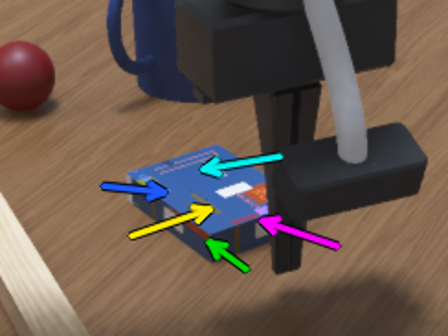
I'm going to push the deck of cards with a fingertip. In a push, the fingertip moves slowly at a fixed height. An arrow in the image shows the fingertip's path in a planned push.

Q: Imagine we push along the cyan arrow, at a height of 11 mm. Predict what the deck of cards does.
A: It slides, and turns counterclockwise by about 20° (seen from above).
